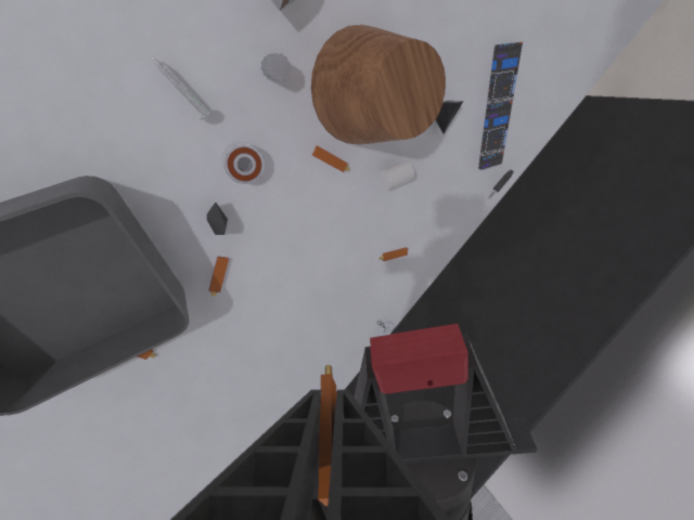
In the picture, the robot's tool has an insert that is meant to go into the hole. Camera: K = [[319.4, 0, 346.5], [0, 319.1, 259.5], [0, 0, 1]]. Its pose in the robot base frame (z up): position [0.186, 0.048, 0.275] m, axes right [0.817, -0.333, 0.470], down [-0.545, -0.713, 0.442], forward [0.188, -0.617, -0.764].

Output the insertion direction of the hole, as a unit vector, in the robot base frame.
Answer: [0.48, 0.00, -0.88]
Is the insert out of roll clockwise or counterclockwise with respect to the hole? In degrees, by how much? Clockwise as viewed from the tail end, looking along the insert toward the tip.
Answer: Can't tell exactly from this view: probably between 24 degrees clockwise and 16 degrees counterclockwise. I'd look again from closer, or from another side.
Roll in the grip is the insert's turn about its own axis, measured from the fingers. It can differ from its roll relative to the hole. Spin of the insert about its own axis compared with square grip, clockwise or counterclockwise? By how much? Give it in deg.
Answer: Can't tell exactly from this view: somewhere between 1 degree clockwise and 39 degrees counterclockwise. I'd look again from closer, or from another side.
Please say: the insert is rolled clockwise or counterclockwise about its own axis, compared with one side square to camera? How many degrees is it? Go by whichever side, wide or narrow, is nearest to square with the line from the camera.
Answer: Unclear from this view: probably between 15 degrees clockwise and 25 degrees counterclockwise. A closer look or another angle would help.
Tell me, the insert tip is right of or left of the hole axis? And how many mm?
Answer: Left, 38.5 mm
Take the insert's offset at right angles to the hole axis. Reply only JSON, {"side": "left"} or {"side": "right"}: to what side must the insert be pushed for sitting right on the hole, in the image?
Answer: {"side": "right"}
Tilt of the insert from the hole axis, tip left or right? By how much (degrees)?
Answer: Left, 1 degree
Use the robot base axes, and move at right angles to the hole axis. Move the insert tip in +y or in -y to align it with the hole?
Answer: -y
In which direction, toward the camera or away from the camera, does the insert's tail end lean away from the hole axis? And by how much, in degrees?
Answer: Away, 3 degrees
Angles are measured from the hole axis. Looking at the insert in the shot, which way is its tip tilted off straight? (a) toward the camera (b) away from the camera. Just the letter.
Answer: a
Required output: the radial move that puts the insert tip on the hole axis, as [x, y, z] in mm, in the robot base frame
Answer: [29.0, -29.2, 16.0]
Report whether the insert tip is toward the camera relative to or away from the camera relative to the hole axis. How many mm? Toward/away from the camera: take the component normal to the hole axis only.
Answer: Toward, 21.6 mm
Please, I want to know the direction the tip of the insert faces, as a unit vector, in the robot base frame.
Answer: [0.47, 0.05, -0.88]
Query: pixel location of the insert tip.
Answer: [328, 367]
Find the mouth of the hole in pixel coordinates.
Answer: [430, 383]
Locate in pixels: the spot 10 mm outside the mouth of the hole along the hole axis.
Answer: [436, 407]
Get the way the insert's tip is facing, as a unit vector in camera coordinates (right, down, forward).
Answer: [-0.04, -0.68, 0.73]
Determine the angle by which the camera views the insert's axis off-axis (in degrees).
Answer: 62 degrees
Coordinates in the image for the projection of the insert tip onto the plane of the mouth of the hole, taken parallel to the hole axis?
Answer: [328, 362]
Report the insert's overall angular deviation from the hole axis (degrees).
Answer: 3 degrees
